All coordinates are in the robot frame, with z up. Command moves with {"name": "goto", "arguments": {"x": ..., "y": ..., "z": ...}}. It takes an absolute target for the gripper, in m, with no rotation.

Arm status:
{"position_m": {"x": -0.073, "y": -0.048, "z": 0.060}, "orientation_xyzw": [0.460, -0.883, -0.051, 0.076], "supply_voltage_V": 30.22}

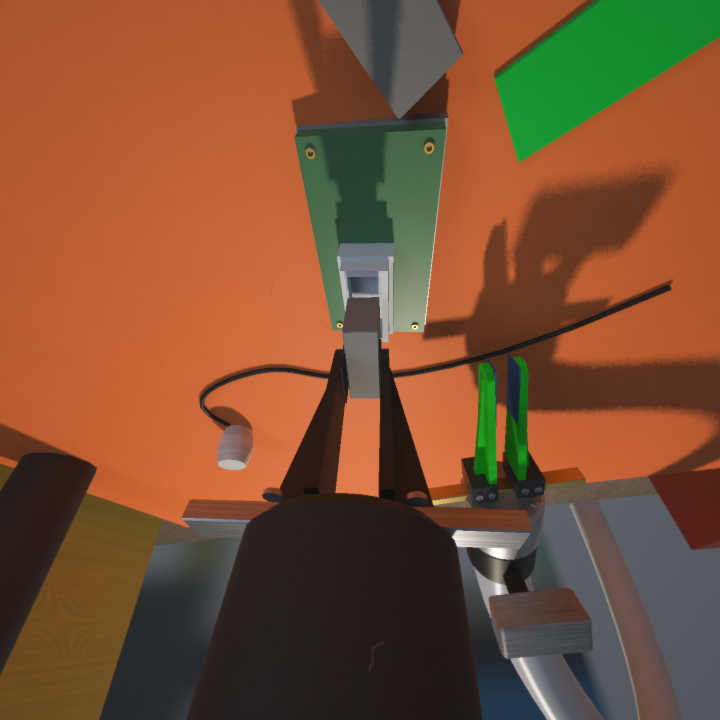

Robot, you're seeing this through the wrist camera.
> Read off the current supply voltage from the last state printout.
30.22 V
